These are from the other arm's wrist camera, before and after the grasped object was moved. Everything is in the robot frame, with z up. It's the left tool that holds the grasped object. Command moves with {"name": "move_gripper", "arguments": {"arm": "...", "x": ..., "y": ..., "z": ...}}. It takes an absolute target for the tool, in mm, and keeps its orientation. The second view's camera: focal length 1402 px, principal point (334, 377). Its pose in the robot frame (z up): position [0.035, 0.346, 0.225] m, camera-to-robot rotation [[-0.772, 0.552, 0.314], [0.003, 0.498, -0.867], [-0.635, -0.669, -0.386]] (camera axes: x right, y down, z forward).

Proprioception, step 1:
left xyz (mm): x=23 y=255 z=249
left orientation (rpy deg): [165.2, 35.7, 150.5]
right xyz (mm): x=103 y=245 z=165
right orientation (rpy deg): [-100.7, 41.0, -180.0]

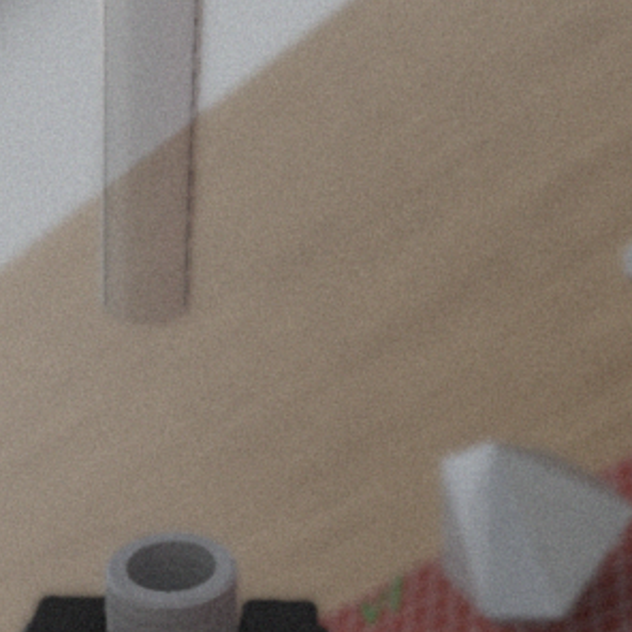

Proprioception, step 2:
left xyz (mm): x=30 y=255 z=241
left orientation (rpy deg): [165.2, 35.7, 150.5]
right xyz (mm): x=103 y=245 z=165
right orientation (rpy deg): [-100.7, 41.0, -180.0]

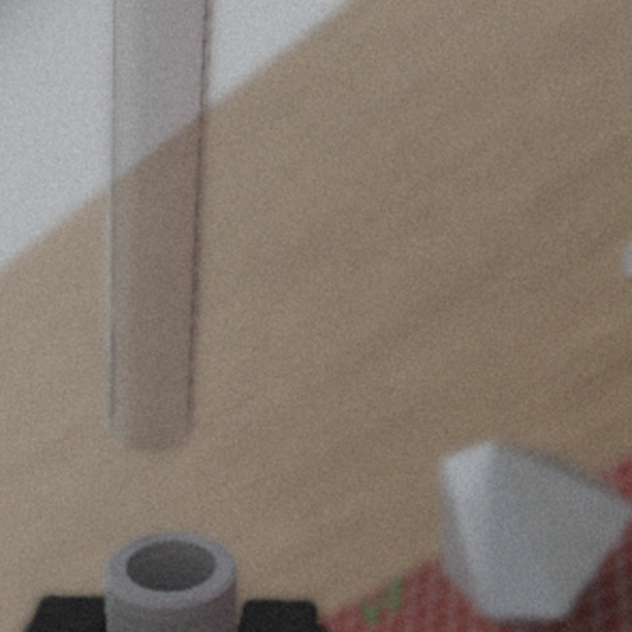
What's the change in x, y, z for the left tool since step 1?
x=7 y=0 z=-8

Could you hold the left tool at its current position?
{"name": "move_gripper", "arguments": {"arm": "left", "x": 30, "y": 255, "z": 241}}
